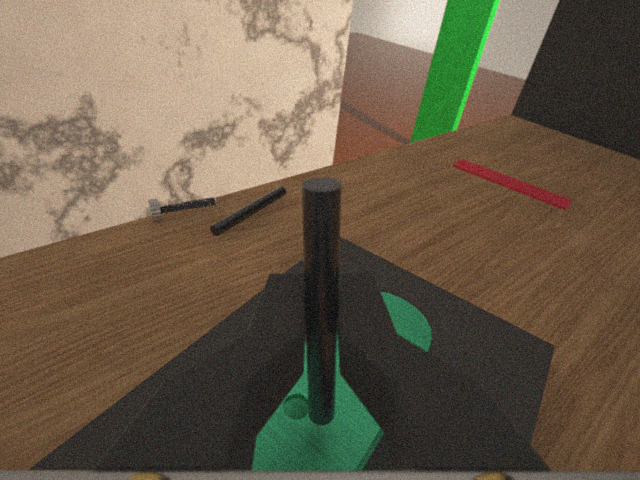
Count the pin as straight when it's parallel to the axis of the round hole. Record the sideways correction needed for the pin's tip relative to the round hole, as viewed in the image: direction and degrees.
Left, 6.5°
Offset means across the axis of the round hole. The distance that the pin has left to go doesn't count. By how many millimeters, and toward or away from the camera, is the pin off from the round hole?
4.6 mm toward the camera.
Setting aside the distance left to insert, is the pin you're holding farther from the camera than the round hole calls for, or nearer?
Nearer
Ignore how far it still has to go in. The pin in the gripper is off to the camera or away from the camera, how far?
To the camera, 4.6 mm.
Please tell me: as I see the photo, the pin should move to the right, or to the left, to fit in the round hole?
To the left
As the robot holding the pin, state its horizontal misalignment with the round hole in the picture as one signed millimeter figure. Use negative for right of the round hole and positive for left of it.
-7.3 mm
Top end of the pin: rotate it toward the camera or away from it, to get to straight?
Toward
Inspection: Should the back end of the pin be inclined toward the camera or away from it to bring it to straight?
The back end should be inclined 7.5° toward the camera.
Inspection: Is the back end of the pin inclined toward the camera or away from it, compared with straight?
The back end is inclined 7.5° away from the camera.
